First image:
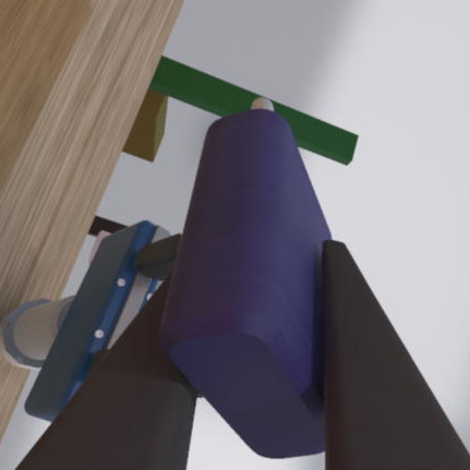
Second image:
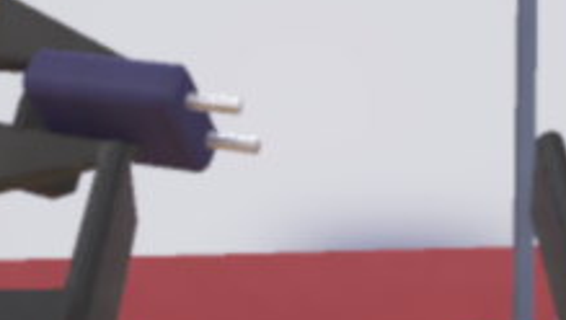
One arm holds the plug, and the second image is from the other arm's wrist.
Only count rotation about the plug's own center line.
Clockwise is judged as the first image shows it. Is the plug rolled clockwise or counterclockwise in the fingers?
counterclockwise

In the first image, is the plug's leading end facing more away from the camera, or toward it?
away

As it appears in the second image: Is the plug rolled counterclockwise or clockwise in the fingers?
clockwise

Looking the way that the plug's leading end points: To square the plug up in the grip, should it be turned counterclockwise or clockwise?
clockwise

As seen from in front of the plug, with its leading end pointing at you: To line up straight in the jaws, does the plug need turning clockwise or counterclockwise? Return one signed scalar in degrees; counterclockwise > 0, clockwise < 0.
18
